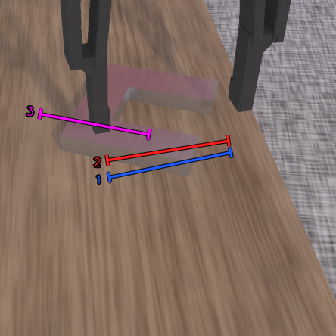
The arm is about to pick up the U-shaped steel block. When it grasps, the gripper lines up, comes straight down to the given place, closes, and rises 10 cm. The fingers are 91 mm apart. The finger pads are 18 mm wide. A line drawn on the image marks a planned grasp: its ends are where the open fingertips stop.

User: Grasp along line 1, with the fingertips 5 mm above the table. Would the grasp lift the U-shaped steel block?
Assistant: No
